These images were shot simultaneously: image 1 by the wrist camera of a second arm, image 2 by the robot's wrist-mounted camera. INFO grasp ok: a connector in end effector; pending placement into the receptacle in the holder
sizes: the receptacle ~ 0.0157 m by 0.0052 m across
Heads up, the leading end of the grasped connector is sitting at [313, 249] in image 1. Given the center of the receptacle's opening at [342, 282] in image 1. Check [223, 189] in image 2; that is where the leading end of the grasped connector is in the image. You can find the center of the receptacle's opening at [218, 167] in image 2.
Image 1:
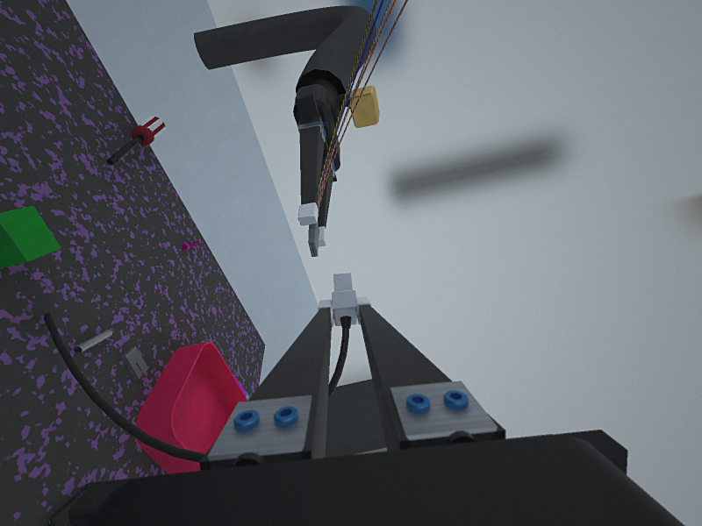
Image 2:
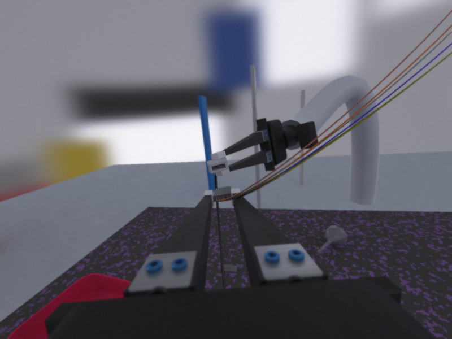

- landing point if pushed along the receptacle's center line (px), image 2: [220, 182]
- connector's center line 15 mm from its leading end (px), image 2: [222, 193]
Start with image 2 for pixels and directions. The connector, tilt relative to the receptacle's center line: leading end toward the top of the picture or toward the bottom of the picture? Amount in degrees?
0 degrees
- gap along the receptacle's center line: 29.3 mm
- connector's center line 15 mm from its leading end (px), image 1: [314, 234]
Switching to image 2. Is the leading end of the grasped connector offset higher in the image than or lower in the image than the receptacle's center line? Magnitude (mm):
18.5 mm lower
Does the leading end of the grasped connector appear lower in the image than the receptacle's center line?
yes
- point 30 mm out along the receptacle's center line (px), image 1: [339, 244]
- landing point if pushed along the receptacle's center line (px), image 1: [313, 286]
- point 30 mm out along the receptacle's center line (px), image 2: [221, 171]
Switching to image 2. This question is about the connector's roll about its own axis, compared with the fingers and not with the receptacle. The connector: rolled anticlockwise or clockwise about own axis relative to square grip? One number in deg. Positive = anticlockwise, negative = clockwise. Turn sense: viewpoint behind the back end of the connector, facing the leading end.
8
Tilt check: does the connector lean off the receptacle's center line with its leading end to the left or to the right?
right
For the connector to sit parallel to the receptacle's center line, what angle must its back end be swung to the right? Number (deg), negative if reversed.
9
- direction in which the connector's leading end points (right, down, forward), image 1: [0.05, 0.73, -0.68]
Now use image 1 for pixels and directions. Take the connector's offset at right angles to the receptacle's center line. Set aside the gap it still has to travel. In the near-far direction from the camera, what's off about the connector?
It's too far from the camera.
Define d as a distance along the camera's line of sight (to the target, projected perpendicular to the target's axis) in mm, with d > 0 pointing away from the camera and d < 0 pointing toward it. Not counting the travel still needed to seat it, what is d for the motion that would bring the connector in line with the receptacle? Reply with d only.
-3.5
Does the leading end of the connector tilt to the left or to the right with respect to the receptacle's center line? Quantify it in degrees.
3 degrees left
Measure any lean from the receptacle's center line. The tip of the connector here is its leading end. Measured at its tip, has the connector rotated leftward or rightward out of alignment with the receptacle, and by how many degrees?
Leftward, 3°
